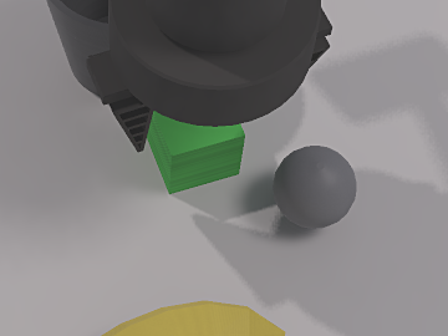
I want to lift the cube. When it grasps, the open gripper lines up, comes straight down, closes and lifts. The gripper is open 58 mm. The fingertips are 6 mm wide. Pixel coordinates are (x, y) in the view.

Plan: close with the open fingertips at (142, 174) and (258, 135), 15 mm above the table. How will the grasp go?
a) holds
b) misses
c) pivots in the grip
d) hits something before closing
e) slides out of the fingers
a
